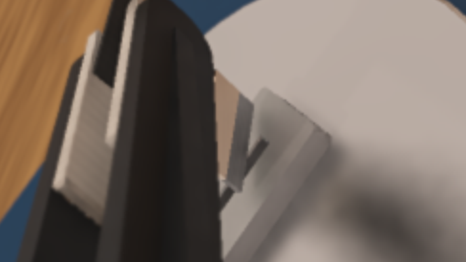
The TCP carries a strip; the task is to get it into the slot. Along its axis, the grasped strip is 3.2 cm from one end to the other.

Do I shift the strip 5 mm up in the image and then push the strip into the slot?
Not yet. That move goes the wrong way. Swing the strip's rear end 6 degrees down in the image and 5 degrees farther from the camera, pivoting on its tip. Twist it 42 degrees clockwise, as seen from its rear end. Move the strip 5 mm down in the image. Then slide it straight in.
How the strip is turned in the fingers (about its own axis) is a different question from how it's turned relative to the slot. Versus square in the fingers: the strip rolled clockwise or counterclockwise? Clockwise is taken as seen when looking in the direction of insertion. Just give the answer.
Clockwise
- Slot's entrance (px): (233, 184)
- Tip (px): (246, 147)
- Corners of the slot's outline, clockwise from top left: (260, 137), (267, 143), (205, 232), (198, 225)
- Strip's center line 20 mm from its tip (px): (163, 74)
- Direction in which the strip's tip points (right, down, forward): [0.53, 0.60, 0.60]
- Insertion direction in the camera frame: [0.64, 0.53, 0.56]
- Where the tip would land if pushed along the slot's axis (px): (253, 152)
